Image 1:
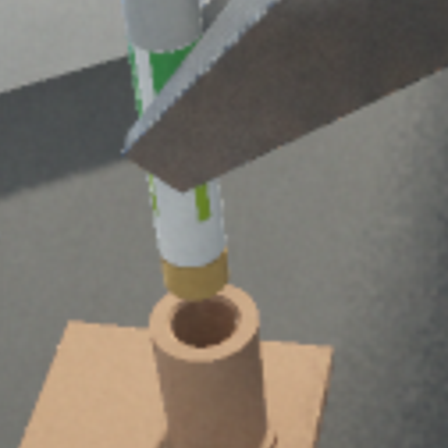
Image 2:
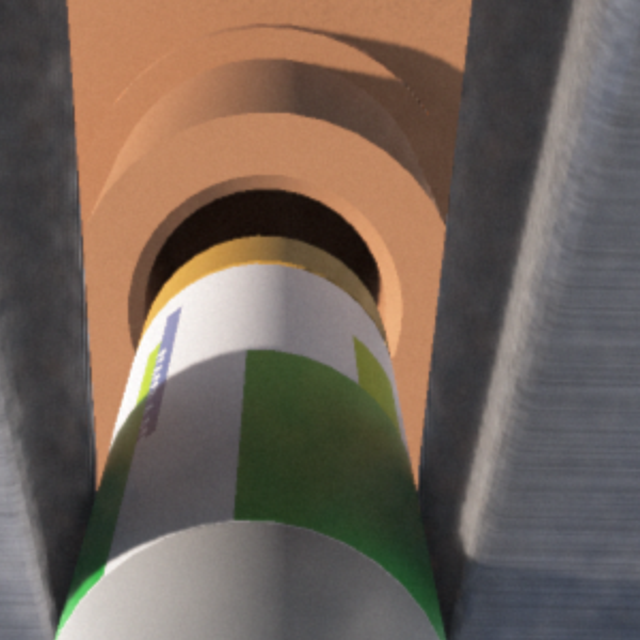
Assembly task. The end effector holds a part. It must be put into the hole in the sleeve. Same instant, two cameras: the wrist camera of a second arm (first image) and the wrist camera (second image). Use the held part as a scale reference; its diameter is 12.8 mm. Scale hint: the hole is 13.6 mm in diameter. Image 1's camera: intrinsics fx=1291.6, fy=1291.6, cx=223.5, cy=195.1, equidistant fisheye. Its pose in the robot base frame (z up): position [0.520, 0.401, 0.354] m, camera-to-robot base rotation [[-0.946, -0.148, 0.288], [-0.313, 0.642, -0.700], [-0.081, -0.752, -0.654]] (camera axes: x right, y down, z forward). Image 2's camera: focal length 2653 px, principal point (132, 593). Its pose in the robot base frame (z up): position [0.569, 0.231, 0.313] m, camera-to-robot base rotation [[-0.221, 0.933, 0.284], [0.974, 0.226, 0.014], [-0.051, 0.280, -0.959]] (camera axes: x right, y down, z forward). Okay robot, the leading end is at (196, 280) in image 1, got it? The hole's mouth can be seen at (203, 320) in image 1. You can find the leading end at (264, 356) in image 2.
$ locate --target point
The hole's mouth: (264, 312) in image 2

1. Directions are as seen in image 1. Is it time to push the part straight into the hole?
Yes. It's lined up and straight, so guide it straight in.
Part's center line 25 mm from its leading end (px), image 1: (184, 183)
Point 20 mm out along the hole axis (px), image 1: (194, 248)
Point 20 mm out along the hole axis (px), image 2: (263, 385)
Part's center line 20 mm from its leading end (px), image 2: (260, 442)
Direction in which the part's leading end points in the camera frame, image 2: [0.06, -0.28, 0.96]
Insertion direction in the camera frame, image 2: [0.05, -0.28, 0.96]
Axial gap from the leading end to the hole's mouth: 11 mm
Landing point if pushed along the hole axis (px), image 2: (264, 317)
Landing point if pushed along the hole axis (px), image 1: (202, 320)
